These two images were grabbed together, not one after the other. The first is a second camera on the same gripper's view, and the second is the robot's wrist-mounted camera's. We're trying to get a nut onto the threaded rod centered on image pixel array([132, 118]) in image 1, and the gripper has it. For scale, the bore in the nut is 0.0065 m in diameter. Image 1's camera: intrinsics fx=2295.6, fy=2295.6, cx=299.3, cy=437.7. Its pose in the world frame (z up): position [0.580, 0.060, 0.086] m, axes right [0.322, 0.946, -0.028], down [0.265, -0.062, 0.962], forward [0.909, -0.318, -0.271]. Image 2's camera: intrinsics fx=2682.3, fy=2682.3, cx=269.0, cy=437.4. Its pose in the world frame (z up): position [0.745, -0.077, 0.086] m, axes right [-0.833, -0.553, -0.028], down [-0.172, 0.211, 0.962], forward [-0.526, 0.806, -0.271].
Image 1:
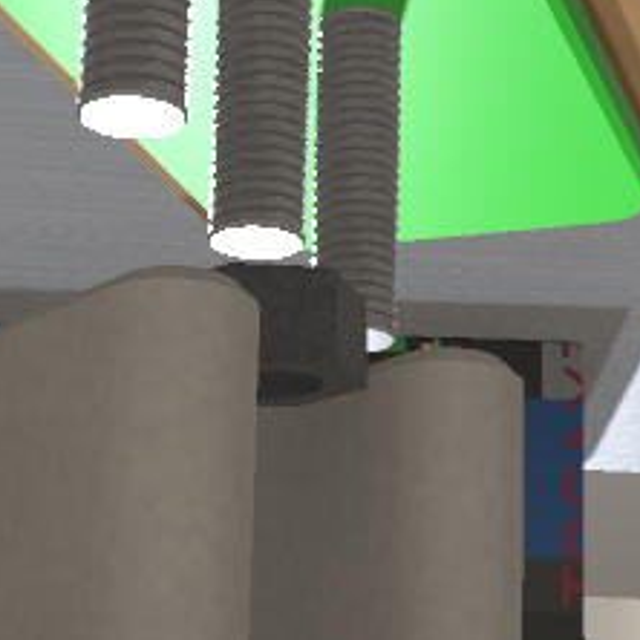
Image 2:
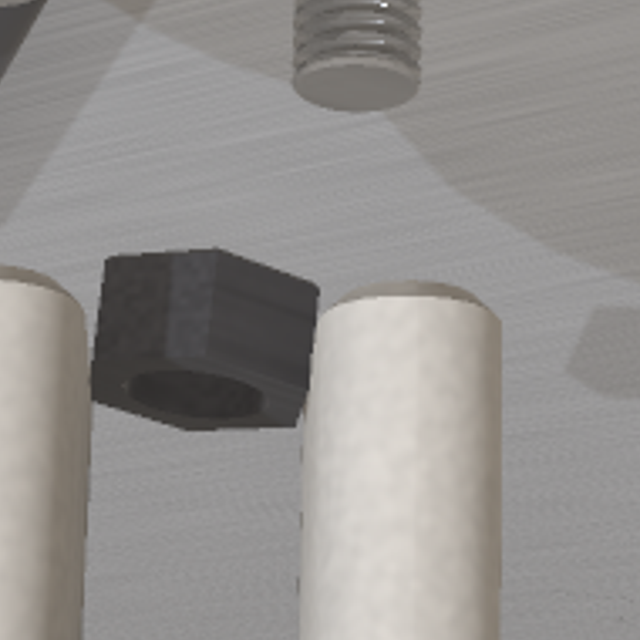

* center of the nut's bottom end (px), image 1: x=261, y=288
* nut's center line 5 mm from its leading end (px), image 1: x=262, y=383
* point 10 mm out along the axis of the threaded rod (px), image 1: x=123, y=300
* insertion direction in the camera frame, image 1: [0.03, -0.96, 0.27]
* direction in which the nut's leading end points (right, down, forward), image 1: [-0.01, -0.98, 0.20]
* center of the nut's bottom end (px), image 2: x=208, y=289
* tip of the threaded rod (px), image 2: x=356, y=88
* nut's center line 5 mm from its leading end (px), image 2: x=196, y=393
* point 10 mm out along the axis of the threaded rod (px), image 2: x=351, y=299
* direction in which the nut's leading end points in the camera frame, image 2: [0.10, -0.95, 0.30]
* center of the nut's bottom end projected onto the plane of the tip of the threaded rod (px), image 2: x=215, y=111
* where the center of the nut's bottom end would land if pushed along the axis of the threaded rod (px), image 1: x=267, y=133
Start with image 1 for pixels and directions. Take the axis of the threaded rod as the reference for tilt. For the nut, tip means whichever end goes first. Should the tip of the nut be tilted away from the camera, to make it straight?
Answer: Yes
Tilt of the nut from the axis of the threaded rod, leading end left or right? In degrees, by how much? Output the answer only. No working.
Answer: left, 3°
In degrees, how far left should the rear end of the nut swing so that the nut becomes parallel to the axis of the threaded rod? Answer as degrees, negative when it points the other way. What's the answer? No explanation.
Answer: 3
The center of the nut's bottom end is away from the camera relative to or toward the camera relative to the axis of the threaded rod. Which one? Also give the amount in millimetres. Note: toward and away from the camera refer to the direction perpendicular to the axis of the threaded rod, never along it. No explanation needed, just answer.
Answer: away, 1.1 mm
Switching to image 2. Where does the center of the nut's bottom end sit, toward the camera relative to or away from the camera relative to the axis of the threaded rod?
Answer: away
